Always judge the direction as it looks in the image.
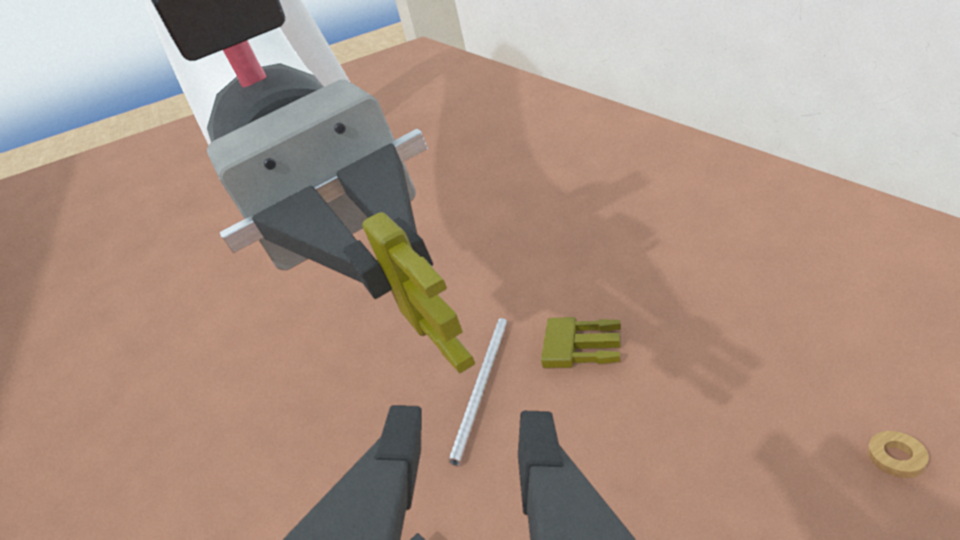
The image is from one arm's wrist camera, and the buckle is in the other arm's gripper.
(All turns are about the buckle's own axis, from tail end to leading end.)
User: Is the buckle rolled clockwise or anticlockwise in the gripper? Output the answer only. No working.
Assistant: Clockwise
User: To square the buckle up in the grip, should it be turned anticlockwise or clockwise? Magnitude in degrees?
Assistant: Anticlockwise, 3°
